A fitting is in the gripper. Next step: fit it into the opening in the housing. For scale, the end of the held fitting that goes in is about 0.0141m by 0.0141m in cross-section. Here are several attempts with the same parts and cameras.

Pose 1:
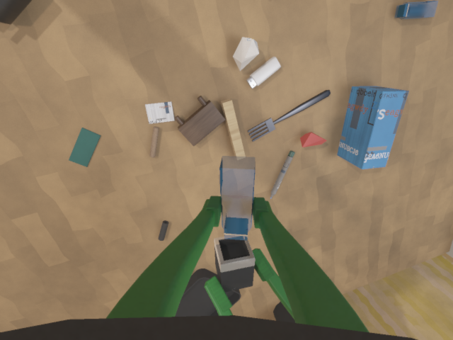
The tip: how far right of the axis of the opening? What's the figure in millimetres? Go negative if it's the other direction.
+2
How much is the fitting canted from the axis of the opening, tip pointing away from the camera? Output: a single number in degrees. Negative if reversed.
0
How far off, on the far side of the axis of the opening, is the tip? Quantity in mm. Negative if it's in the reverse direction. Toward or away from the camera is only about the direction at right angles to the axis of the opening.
+2
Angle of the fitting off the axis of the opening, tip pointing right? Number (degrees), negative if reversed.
0

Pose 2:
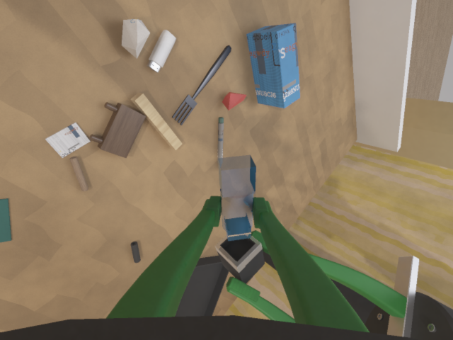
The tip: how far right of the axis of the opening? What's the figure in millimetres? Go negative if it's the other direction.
+2
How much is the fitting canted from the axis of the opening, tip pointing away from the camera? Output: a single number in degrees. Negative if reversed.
-9
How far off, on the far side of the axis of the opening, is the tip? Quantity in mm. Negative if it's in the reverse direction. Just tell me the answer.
+2
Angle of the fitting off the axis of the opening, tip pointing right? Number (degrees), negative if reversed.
-11

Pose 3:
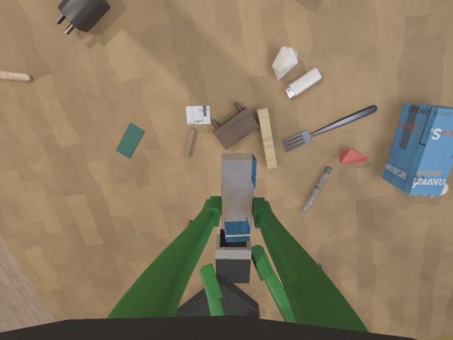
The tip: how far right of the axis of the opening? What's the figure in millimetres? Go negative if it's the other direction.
+2
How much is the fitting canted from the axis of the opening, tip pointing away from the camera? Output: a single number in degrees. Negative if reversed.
-6
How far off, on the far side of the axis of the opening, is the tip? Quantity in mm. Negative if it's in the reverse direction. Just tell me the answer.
-5
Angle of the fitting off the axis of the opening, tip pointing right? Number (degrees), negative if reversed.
0

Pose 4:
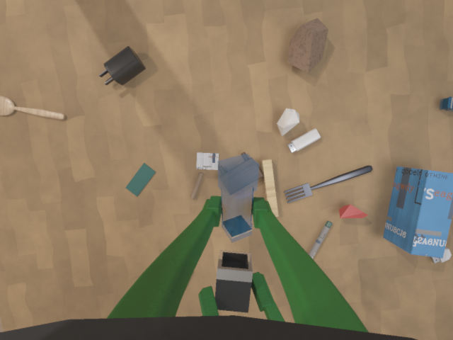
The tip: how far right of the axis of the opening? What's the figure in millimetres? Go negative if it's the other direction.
-1
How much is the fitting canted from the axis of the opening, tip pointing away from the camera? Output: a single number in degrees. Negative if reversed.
+20
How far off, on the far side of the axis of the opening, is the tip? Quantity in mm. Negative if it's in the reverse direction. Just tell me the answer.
-2
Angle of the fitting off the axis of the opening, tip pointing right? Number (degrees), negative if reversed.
+3

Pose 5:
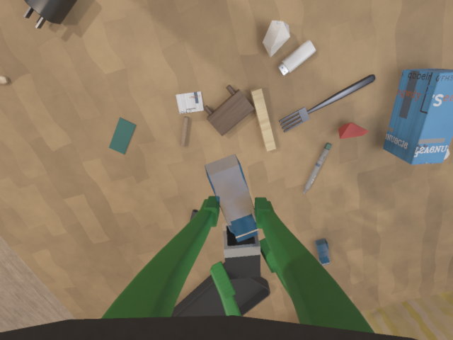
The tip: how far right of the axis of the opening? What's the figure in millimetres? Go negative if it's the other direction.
+4
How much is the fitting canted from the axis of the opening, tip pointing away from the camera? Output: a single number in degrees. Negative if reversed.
0
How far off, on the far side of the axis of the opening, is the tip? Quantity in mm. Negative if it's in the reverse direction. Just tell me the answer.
+1
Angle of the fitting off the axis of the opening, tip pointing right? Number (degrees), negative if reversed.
+12

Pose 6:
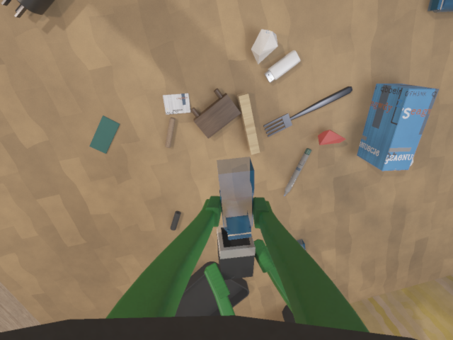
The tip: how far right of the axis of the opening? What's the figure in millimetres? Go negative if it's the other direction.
+2
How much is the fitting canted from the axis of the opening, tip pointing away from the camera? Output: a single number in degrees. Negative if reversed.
+4
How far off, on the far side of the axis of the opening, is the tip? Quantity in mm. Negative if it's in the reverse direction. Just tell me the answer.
-1
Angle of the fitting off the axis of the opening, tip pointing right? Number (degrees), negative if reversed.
+3

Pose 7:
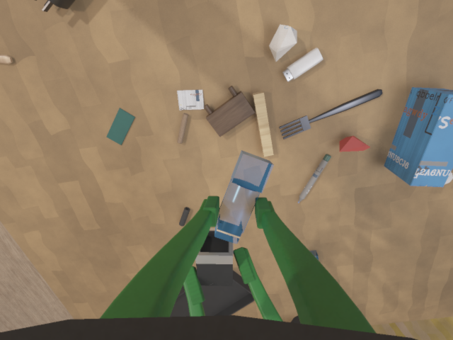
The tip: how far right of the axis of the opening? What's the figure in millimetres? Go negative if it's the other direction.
+6
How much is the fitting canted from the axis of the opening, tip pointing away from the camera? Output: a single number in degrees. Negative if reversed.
-19
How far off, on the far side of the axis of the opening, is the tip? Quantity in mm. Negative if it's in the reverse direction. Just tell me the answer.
0
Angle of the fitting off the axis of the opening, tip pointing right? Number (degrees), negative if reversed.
-22

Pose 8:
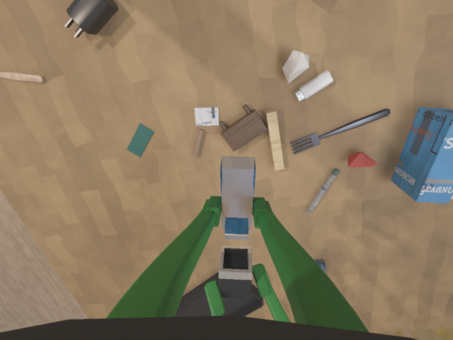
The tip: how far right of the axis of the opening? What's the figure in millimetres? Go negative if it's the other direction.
0
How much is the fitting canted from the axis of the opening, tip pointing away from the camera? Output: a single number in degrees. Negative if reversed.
0
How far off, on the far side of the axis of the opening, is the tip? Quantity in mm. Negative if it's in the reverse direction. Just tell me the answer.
0
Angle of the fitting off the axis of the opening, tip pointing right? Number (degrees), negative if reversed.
0
